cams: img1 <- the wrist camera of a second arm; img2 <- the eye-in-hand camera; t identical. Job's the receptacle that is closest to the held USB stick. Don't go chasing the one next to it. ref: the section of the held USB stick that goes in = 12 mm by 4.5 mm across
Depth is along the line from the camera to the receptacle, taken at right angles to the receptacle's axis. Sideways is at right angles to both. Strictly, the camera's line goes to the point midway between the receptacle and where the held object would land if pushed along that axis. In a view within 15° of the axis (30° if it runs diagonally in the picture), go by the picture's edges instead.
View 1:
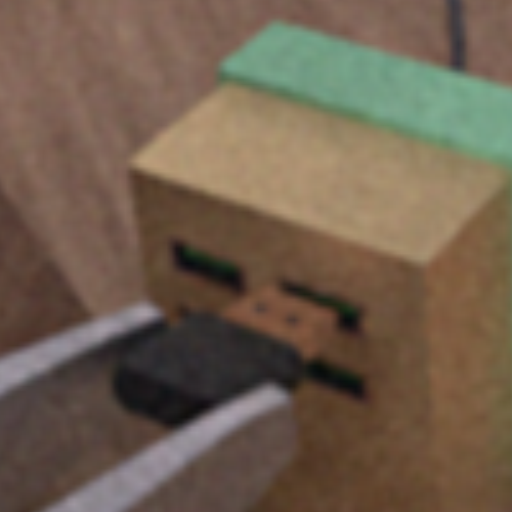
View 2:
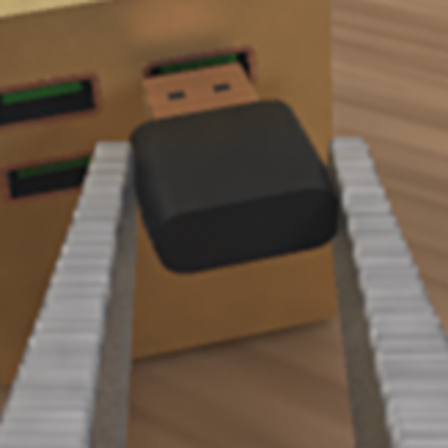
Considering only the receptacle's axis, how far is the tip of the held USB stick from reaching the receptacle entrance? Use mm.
3.4 mm
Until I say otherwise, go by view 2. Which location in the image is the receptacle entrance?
(200, 74)
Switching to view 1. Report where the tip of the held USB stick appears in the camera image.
(298, 312)
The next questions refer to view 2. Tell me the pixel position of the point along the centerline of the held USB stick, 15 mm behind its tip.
(217, 149)
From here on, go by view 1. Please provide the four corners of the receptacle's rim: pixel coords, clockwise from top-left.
(283, 280), (360, 307), (362, 336), (286, 309)
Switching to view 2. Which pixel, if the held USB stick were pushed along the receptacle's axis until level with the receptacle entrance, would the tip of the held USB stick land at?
(187, 69)
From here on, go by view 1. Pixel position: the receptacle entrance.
(322, 308)
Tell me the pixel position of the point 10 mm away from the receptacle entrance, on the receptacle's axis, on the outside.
(282, 350)
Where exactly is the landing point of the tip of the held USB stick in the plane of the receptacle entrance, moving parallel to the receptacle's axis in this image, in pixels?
(312, 298)
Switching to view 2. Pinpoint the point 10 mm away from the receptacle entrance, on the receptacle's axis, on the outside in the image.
(217, 128)
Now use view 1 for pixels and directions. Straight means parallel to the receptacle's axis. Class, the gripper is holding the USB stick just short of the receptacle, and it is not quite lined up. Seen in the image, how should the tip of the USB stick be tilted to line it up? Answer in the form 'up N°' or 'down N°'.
up 7°
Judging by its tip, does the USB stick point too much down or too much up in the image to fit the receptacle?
down
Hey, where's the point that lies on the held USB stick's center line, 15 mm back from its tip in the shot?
(235, 357)
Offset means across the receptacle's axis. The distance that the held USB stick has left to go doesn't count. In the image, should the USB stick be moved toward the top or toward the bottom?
Bottom
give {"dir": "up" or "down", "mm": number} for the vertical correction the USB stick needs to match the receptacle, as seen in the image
{"dir": "down", "mm": 1.9}
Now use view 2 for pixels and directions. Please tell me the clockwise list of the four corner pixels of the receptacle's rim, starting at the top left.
(149, 67), (248, 49), (250, 81), (152, 99)
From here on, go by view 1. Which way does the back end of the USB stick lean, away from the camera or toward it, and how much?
Toward the camera, 11 degrees.
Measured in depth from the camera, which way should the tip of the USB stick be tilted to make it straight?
Toward the camera
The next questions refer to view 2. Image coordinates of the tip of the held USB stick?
(192, 87)
